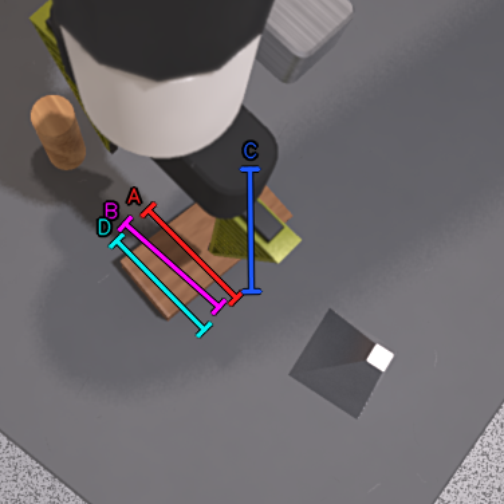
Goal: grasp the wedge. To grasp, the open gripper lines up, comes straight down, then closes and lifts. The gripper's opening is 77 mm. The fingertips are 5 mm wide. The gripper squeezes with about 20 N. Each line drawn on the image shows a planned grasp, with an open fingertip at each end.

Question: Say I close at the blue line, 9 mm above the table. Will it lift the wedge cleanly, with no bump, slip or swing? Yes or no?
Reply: No
